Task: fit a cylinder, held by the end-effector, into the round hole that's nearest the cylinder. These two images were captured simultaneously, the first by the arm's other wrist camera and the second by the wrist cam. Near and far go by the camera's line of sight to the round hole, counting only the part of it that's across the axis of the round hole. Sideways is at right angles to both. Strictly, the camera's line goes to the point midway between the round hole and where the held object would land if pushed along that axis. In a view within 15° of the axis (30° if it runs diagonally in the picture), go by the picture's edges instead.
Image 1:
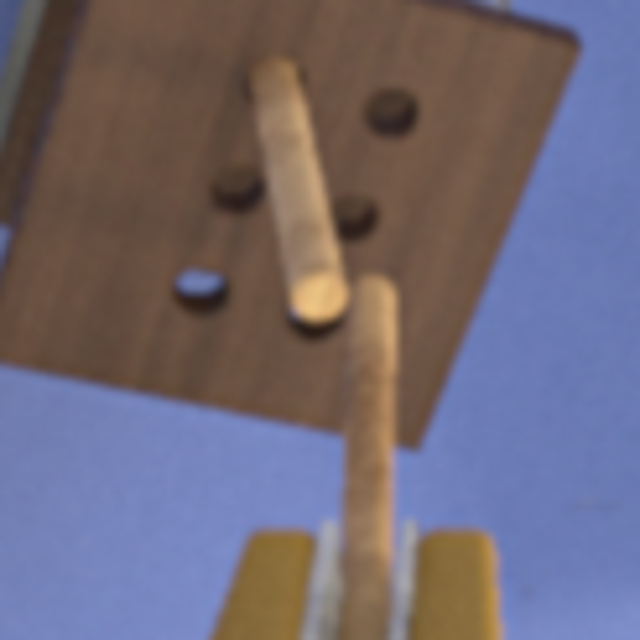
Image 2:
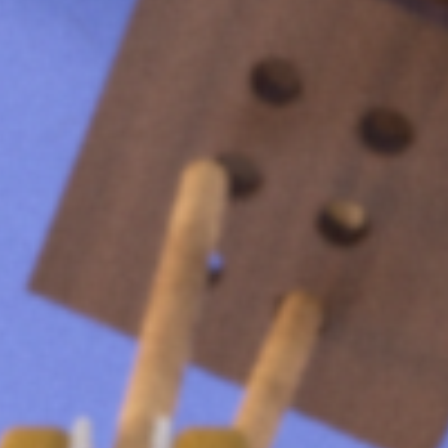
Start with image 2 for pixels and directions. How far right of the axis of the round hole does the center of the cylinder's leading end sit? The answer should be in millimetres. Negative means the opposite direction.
-2.4
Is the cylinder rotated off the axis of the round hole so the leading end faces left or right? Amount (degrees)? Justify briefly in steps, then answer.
Leading end at x=206, y=178
30 mm back along its center line: x=163, y=355
If it were straight, that would be at x=113, y=353
The difference has a component of 44.7 px right
At about 12.35 px/mm, that's 44.7 / 12.35 = 3.6 mm
Its tail end leans asin(3.6 / 30) = 7° that way, so its leading end points left
Final answer: 7° left
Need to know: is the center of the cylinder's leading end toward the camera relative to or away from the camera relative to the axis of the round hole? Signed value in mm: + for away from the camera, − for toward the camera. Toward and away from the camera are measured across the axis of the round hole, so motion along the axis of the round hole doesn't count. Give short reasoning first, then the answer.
Image 2: leading end at x=206, y=178, round hole at x=235, y=178
Image 1: leading end at x=372, y=292, round hole at x=352, y=219
Let g be the gap along the axis, d the offset away from image 2's camera, and s the offset to the right in image 2
s ≈ -2.4 mm
In image 2 it looks 1.2 mm out along the axis: 0.53 g + 0.85 d + 0.01 s = 1.2
In image 1 it looks 7.1 mm out along the axis: 0.48 g - 0.72 d - 0.5 s = 7.1
Solving: g = 7.5 mm, d = -3.2 mm
Final answer: -3.2
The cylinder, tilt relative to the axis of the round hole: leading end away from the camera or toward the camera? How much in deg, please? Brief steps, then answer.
Leading end at x=206, y=178
30 mm back along its center line: x=163, y=355
If it were straight, that would be at x=113, y=353
The difference has a component of 18.9 px toward the camera
At about 10.01 px/mm, that's 18.9 / 10.01 = 1.9 mm
Its tail end leans asin(1.9 / 30) = 4° that way, so its leading end points away from the camera
Final answer: 4° away
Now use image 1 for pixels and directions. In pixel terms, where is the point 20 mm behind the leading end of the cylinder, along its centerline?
x=369, y=413
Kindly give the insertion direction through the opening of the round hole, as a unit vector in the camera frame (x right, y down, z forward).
[-0.20, -0.44, 0.87]
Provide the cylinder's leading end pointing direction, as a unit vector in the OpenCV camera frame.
[-0.07, -0.45, 0.89]
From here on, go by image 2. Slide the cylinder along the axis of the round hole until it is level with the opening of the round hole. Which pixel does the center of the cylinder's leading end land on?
x=226, y=142
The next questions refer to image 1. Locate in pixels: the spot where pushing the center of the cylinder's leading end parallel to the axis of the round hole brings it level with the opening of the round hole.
x=362, y=254
